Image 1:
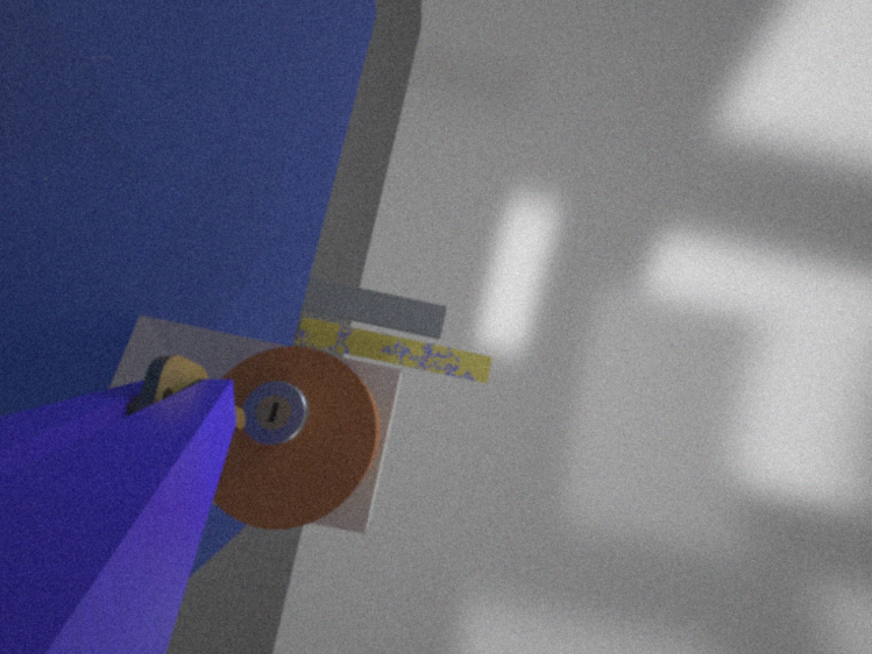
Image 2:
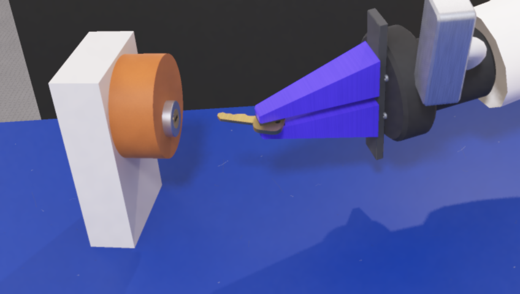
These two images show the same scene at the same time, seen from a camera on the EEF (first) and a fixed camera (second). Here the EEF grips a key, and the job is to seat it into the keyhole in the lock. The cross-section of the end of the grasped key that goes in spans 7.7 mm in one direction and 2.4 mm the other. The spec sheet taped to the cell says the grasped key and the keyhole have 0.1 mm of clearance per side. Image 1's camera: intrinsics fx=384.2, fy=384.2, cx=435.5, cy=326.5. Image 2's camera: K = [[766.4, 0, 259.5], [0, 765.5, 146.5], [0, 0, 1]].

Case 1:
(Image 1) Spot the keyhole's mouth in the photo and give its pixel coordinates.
[273, 412]

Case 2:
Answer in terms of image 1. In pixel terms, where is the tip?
[241, 422]

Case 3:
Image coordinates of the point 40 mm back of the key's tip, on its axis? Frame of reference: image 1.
[166, 398]

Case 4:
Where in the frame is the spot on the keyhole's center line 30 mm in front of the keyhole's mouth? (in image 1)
[243, 409]

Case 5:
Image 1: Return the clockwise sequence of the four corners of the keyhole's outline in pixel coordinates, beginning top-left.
[273, 401], [279, 403], [273, 423], [267, 421]

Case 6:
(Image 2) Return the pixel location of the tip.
[217, 115]

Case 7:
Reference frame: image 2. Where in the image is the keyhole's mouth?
[176, 118]

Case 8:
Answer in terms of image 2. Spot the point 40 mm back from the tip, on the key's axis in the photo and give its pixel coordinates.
[274, 122]

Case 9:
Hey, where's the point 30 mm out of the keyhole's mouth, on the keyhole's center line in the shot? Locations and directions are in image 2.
[218, 118]

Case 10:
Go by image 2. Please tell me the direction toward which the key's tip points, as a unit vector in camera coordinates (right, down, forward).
[-0.96, -0.13, 0.23]

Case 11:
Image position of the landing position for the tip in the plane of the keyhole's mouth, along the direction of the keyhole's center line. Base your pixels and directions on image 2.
[177, 115]

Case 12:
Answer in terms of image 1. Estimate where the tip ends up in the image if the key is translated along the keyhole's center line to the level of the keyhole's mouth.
[270, 422]

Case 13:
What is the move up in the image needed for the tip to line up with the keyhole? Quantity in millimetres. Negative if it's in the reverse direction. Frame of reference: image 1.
4.1

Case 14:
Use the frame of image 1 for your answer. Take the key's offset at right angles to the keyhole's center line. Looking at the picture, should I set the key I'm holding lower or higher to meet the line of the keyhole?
higher

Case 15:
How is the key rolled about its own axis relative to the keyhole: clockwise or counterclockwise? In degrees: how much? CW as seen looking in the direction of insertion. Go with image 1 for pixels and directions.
counterclockwise, 11.6 deg

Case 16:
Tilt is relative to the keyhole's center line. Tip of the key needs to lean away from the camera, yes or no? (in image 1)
Yes

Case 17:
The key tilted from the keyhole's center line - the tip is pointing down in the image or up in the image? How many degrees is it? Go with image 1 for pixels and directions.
down, 7.3 deg

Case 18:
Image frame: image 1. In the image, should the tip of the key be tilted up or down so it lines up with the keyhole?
up

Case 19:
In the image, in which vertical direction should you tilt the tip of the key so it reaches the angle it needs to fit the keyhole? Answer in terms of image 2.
Down

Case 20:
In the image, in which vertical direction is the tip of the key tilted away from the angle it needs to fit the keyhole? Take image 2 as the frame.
Up
